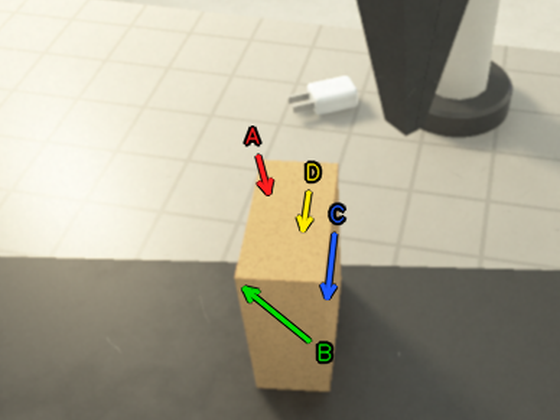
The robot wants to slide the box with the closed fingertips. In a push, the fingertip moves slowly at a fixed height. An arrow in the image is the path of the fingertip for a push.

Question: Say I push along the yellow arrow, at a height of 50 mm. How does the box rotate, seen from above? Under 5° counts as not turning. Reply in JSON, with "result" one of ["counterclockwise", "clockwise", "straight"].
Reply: {"result": "straight"}
